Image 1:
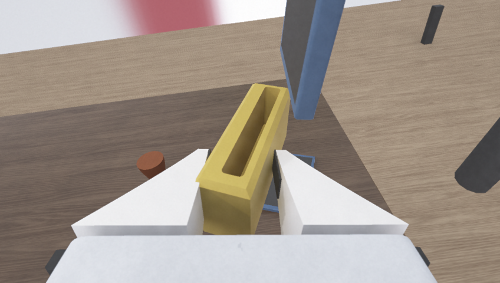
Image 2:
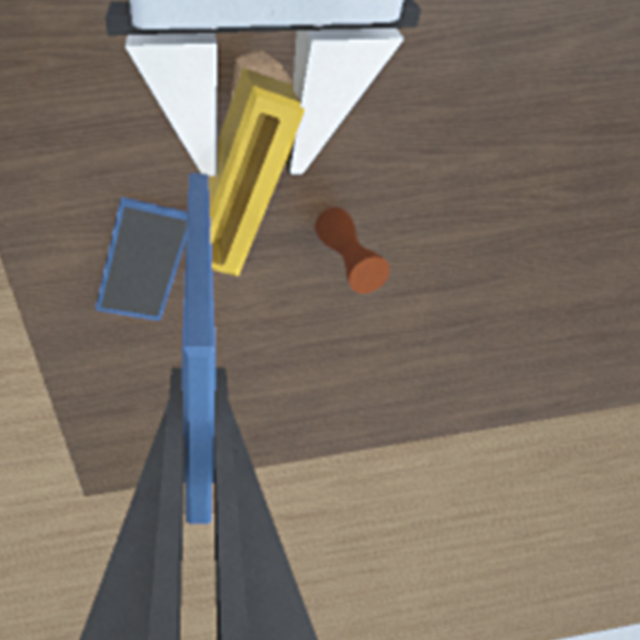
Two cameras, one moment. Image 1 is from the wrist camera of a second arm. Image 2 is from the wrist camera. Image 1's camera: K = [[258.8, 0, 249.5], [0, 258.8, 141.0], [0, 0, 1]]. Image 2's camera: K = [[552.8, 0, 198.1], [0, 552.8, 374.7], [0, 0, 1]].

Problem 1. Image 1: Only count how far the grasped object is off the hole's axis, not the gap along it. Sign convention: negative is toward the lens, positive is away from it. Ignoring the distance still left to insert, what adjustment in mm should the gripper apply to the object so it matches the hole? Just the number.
-18.8
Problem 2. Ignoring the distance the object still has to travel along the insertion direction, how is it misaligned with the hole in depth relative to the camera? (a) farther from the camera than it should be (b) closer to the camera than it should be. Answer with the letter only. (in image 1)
a
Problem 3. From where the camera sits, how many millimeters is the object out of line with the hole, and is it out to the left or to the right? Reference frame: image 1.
15.3 mm, to the right
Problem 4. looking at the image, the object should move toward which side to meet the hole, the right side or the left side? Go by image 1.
the left side
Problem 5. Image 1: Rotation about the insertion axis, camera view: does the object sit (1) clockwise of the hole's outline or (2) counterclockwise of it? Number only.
2
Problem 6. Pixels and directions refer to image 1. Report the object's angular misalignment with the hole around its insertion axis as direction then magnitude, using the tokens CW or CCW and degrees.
CCW 18
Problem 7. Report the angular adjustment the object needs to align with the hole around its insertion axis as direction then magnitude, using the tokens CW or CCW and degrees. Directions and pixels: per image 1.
CW 18
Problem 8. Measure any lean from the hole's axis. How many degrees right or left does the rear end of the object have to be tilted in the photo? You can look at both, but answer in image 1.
3° left.
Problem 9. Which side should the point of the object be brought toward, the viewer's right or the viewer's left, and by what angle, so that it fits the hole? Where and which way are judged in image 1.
The viewer's right, 3°
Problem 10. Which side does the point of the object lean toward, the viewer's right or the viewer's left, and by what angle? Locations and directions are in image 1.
The viewer's left, 3°
